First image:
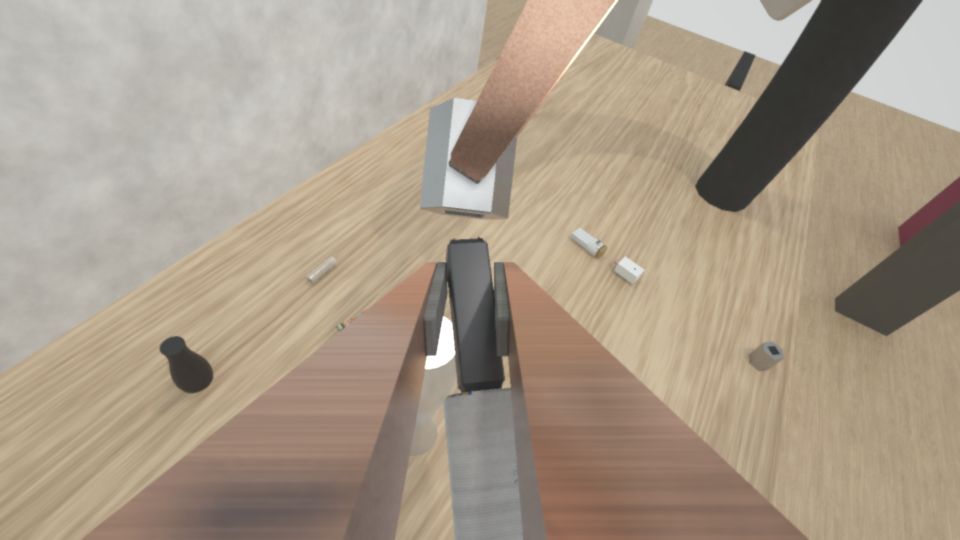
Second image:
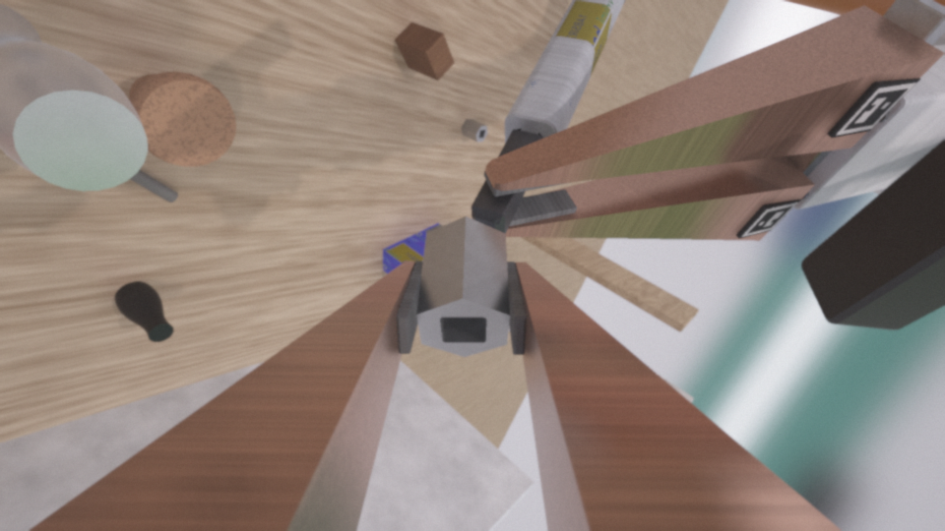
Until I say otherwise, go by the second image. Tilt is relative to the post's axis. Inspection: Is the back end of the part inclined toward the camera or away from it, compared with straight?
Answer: The back end is inclined 17.2° toward the camera.
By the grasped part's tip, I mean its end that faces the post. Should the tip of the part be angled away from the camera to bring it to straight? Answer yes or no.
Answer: no
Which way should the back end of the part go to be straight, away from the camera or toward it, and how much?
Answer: Away from the camera, 17.2 degrees.
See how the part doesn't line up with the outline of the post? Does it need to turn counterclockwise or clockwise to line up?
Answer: counterclockwise
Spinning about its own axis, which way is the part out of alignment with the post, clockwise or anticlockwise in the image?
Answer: It's out clockwise.
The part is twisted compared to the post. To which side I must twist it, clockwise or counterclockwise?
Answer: Counterclockwise
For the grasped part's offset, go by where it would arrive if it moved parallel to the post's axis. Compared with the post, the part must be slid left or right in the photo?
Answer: Right
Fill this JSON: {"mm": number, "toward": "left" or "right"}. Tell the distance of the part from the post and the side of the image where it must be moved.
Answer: {"mm": 1.8, "toward": "right"}
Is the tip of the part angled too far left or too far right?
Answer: Too far left
